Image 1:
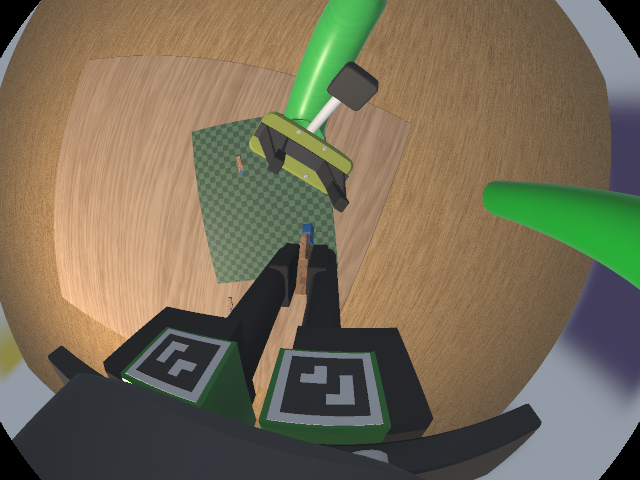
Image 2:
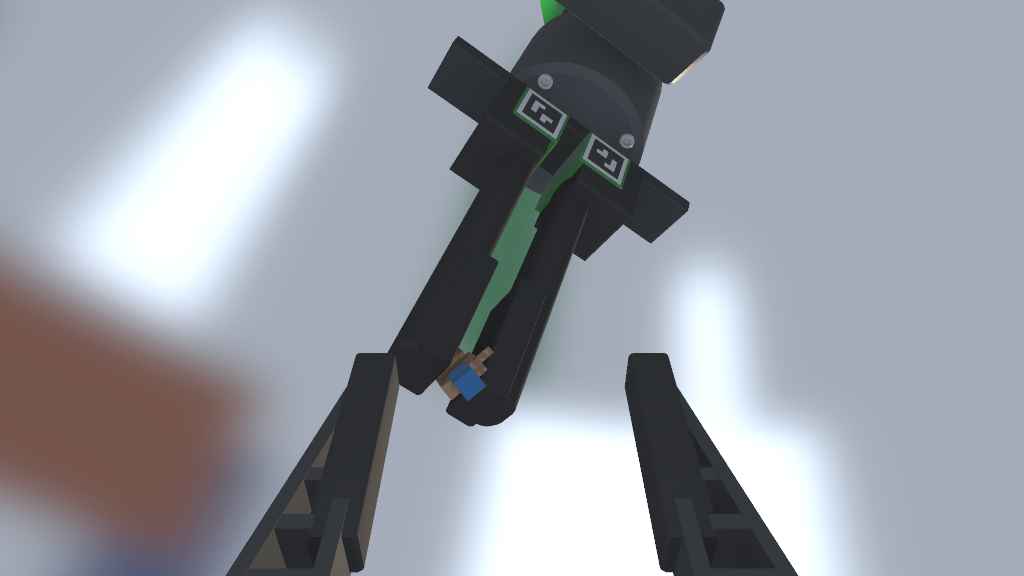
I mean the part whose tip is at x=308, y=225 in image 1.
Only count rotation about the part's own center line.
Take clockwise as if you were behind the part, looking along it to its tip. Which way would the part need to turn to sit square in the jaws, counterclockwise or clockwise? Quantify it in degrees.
18 degrees clockwise
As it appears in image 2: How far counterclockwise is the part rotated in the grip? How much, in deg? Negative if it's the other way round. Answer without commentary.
-18
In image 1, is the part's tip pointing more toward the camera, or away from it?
Away
